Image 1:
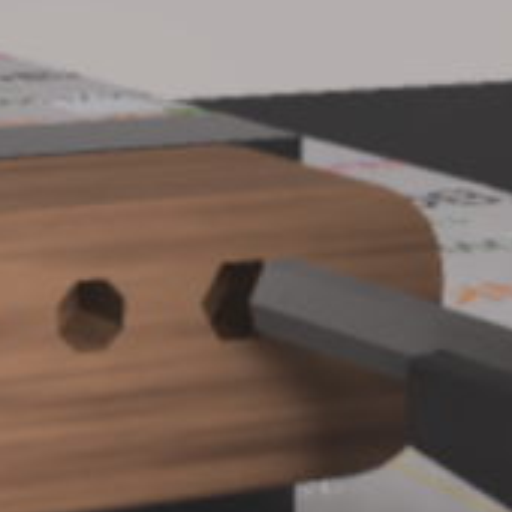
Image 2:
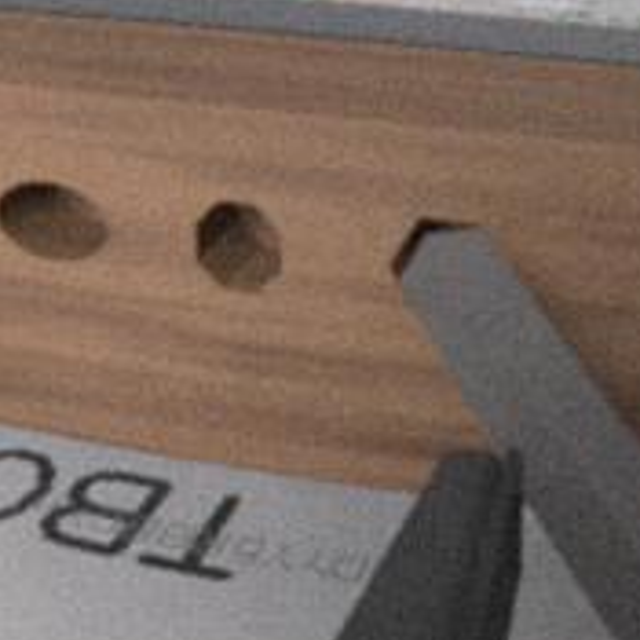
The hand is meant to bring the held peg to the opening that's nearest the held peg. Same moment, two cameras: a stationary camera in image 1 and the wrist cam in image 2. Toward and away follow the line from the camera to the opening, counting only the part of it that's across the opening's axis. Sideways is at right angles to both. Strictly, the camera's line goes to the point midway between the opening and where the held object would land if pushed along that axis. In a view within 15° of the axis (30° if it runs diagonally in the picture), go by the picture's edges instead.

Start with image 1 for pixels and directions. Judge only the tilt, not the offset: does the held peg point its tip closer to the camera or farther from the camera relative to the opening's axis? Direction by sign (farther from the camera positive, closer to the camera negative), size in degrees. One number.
-32
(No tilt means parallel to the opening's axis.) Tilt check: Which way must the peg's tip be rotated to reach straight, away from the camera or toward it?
The tip must be rotated 32° away from the camera.
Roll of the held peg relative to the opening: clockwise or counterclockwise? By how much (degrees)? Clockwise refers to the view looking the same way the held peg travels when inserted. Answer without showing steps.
0 deg
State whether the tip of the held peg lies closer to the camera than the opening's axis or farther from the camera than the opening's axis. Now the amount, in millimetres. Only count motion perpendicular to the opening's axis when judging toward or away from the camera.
Farther, 0.4 mm
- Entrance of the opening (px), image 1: (241,300)
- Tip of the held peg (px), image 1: (270,292)
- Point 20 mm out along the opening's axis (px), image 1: (342,338)
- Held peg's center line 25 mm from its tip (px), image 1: (488,364)
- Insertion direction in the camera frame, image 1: [-0.44, -0.17, 0.88]
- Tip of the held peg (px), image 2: (452,274)
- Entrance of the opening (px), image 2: (448,272)
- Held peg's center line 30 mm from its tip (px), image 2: (633,546)
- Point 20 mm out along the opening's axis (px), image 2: (389,384)
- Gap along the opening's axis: 4.2 mm
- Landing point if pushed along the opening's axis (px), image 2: (462,255)
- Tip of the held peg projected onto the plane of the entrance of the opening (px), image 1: (250,285)
